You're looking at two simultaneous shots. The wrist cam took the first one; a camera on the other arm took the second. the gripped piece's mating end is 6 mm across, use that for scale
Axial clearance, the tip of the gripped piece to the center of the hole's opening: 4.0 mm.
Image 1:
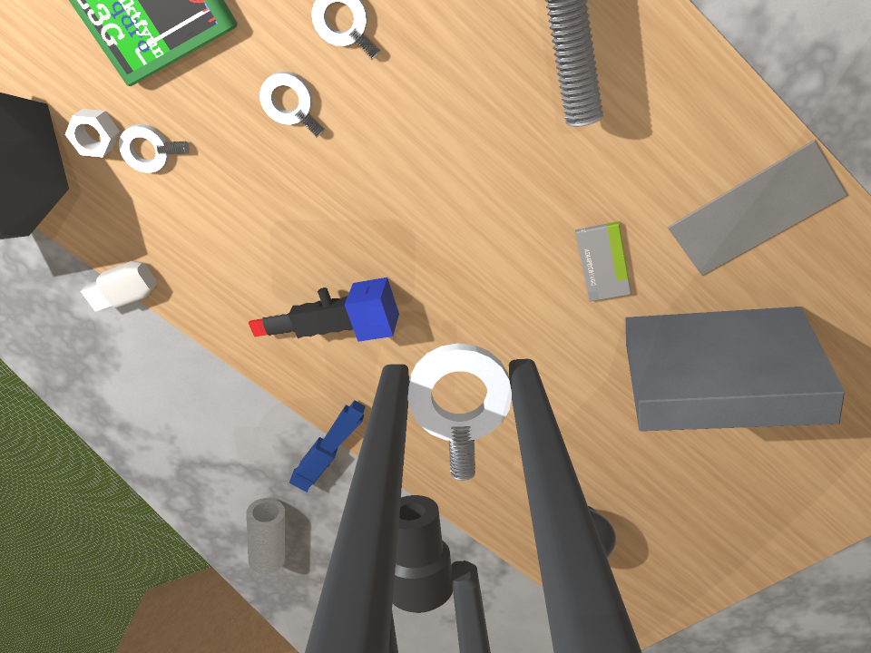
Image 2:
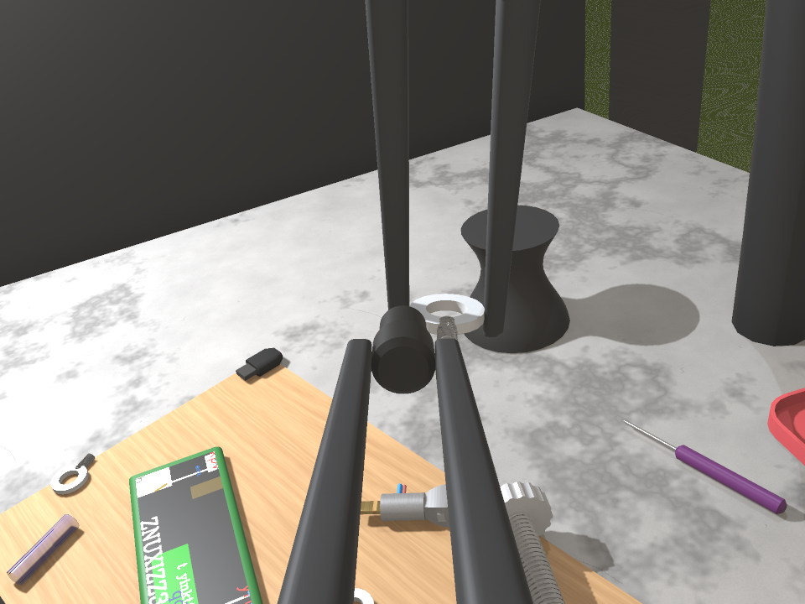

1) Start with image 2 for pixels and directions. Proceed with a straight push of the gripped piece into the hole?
Not yet. Swing the gripped piece's tail end 2.6° to the left, pivoting on its tip. Shift the gripped piece 11.9 mm to the left and 8.5 mm nearer to the camera. Then push it straight in.

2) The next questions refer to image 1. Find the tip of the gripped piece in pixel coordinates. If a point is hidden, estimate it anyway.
[463, 473]

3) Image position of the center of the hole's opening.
[410, 511]

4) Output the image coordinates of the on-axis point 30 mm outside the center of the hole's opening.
[396, 395]

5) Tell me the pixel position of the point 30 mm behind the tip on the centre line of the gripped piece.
[458, 358]

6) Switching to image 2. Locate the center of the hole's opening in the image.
[403, 327]

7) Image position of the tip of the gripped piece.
[447, 345]

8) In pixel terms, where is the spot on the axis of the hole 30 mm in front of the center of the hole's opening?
[402, 285]

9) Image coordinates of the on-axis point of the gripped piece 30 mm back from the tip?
[446, 302]

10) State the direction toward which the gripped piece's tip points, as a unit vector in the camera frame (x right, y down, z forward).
[-0.05, 0.39, -0.92]

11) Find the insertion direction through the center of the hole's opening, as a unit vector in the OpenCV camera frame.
[-0.01, 0.39, -0.92]

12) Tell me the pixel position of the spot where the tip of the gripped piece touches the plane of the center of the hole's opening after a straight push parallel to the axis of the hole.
[448, 352]

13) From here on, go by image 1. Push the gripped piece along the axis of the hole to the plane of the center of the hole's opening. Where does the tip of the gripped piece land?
[464, 488]

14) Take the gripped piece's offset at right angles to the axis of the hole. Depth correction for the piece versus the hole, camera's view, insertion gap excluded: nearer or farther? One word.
nearer

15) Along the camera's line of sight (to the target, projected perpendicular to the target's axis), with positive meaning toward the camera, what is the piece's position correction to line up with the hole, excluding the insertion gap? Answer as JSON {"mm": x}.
{"mm": 6.8}
